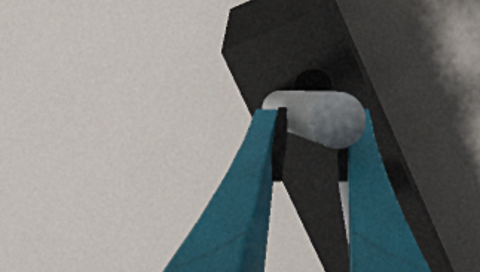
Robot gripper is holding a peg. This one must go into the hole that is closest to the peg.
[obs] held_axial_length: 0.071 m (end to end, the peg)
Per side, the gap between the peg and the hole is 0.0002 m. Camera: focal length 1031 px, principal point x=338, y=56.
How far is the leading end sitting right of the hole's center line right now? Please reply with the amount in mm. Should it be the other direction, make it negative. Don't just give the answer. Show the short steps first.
Leading end at x=280, y=108, hole at x=312, y=87
Gap along the axis ≈ 1.2 mm
Pushed straight in, it lands at x=280, y=107
Its miss has a component of 33.8 px left
Scale that way ≈ 5.15 px/mm
Offset = 33.8 / 5.15 = 6.6 mm
Final answer: -6.6
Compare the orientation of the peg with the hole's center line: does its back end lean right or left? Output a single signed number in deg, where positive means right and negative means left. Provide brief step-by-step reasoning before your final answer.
Leading end at x=280, y=108
50 mm back along its center line: x=315, y=115
If it were straight, that would be at x=282, y=210
The difference has a component of 39.8 px right
At about 6.86 px/mm, that's 39.8 / 6.86 = 5.8 mm
Its back end leans asin(5.8 / 50) = 7° that way, so its leading end points left
Final answer: +7
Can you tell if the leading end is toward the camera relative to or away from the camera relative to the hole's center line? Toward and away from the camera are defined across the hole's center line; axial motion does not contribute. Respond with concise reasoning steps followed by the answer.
Leading end at x=280, y=108, hole at x=312, y=87
Gap along the axis ≈ 1.2 mm
Pushed straight in, it lands at x=280, y=107
Its miss has a component of 17.4 px away from the camera
Scale that way ≈ 4.94 px/mm
Offset = 17.4 / 4.94 = 3.5 mm
Final answer: Away
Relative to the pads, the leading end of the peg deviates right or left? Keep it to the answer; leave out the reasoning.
Left
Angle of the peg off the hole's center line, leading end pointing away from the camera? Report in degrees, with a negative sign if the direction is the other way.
+16
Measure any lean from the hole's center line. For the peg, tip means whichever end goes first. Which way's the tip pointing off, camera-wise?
Away from the camera.
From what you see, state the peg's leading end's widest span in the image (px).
37 px
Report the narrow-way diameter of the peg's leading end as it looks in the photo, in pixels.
36 px
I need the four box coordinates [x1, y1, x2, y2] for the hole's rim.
[293, 68, 332, 105]
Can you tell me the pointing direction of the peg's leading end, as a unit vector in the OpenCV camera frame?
[-0.16, 0.03, 0.99]
